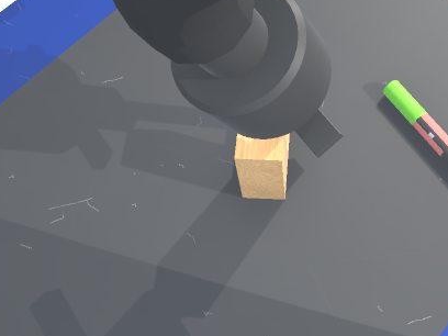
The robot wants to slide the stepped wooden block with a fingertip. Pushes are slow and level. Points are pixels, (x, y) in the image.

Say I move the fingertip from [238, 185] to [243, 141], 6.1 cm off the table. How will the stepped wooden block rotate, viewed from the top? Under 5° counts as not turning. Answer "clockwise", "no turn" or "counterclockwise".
clockwise
